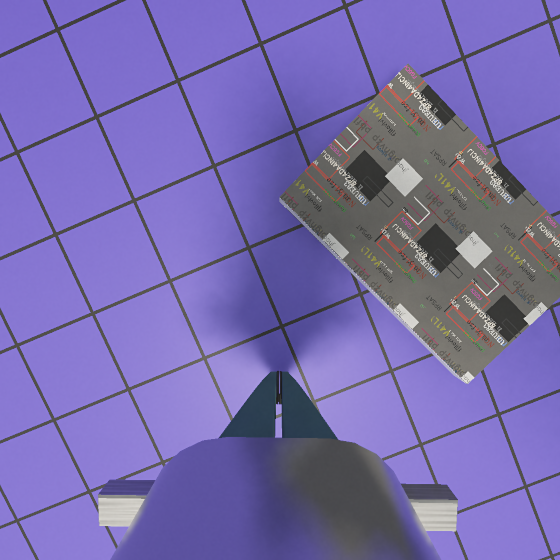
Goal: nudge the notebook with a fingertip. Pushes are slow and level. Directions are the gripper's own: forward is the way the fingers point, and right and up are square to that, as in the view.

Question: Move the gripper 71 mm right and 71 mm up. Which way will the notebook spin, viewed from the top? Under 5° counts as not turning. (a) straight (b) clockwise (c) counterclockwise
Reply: a

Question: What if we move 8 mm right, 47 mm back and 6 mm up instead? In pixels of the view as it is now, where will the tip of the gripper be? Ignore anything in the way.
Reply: [298, 408]

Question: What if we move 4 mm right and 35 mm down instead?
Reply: [284, 431]
